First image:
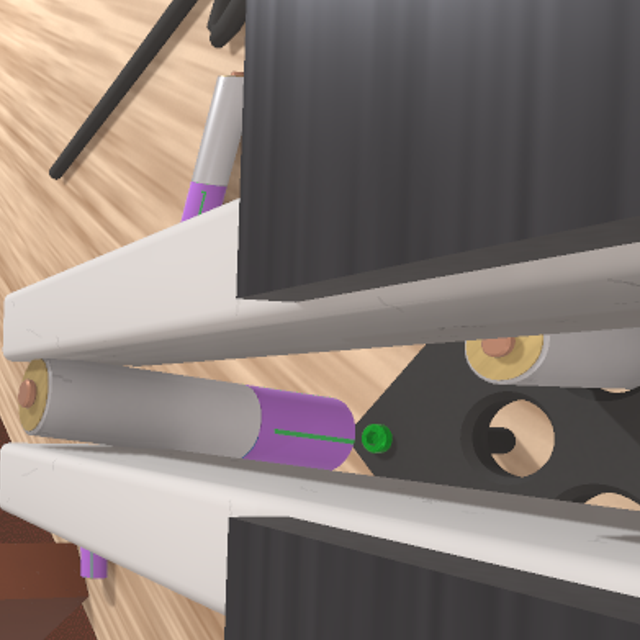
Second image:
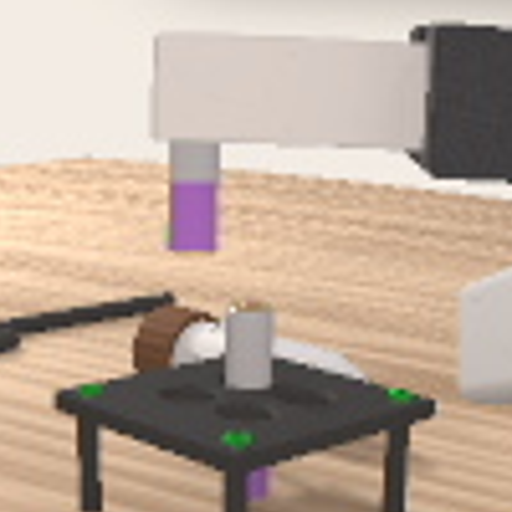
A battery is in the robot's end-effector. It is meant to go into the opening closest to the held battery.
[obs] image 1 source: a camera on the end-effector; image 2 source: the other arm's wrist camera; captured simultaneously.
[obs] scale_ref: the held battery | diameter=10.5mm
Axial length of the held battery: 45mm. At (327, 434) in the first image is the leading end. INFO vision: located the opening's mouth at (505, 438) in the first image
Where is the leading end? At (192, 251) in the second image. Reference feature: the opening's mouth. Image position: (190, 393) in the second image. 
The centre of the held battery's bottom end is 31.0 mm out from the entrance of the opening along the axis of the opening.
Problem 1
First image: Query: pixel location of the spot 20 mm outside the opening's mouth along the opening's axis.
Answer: (392, 435)

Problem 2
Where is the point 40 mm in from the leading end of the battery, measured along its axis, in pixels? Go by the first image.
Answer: (61, 398)

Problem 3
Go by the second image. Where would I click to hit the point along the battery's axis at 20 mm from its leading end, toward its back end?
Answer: (194, 156)

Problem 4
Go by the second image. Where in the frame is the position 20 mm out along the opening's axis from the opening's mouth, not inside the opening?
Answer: (191, 302)

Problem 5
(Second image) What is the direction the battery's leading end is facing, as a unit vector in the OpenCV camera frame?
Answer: [-0.03, 0.97, 0.24]

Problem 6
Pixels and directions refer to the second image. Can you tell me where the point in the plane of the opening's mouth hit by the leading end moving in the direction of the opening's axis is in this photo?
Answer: (190, 393)

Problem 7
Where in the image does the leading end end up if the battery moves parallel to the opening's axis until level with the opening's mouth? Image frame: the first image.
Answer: (505, 438)

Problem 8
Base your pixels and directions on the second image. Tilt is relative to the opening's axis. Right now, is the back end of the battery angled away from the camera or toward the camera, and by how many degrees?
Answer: Away from the camera, 5.9 degrees

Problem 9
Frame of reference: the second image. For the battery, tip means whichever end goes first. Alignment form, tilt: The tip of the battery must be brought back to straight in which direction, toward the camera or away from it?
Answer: The tip must be brought back 5.9° away from the camera.
